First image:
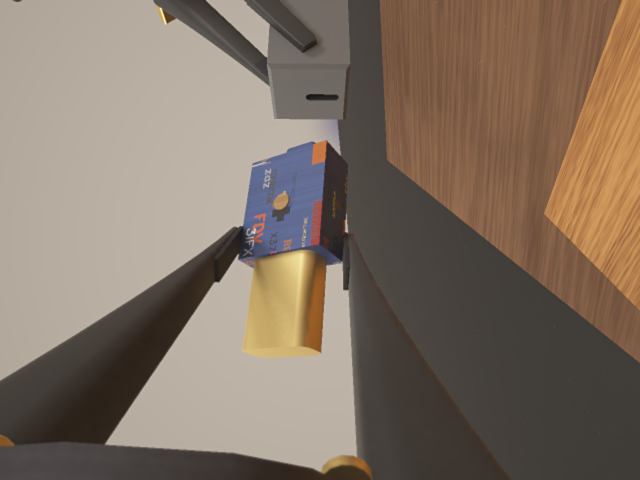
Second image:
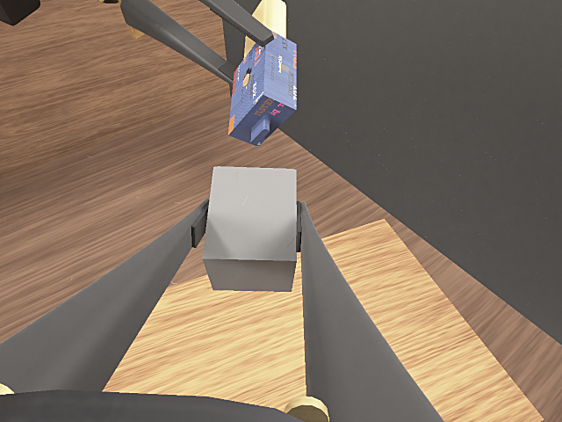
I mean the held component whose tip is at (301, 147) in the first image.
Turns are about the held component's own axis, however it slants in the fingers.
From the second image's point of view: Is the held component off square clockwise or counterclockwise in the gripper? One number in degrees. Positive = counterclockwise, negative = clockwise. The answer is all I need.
-31
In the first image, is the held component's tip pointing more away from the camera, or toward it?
Away
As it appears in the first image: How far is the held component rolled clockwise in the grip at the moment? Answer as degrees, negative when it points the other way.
-31
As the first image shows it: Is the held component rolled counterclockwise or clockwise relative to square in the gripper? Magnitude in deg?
Counterclockwise, 31 deg
